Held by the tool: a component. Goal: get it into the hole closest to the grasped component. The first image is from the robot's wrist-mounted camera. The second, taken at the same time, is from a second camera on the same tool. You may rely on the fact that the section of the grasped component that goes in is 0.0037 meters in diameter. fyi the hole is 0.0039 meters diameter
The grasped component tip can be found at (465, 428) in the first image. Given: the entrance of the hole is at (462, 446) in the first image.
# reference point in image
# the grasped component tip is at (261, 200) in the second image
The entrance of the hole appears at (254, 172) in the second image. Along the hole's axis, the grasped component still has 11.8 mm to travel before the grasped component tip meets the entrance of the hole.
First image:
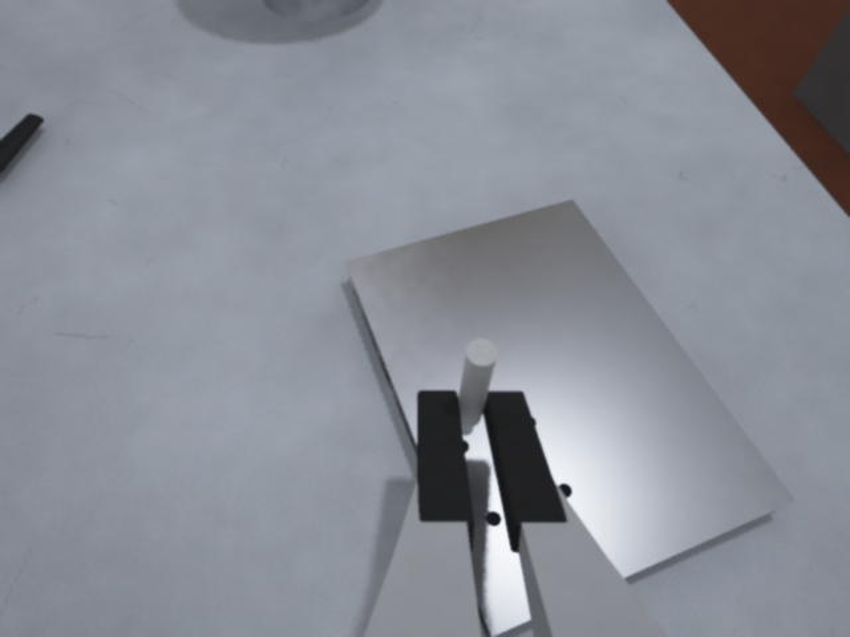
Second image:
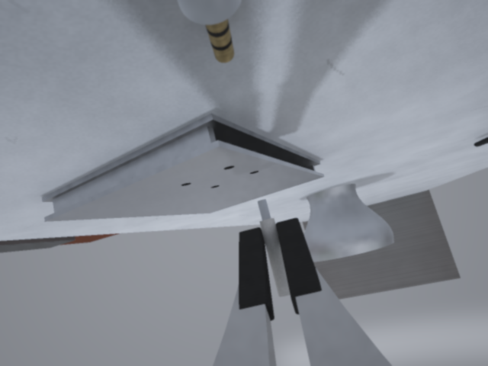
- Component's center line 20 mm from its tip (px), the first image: (473, 392)
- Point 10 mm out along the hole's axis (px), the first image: (465, 431)
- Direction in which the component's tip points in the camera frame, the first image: [-0.01, 0.55, 0.84]
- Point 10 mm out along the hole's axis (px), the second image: (260, 196)
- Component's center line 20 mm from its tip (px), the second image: (274, 249)
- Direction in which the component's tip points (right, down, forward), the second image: [-0.24, -0.95, 0.18]
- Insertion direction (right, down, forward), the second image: [-0.24, -0.96, 0.18]
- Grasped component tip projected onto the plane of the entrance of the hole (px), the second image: (254, 172)
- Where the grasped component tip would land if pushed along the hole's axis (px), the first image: (462, 446)
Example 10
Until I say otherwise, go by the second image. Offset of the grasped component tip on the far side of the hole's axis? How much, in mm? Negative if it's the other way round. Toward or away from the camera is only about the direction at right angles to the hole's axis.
0
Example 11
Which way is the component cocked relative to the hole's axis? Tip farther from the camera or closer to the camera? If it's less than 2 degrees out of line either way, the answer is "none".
none
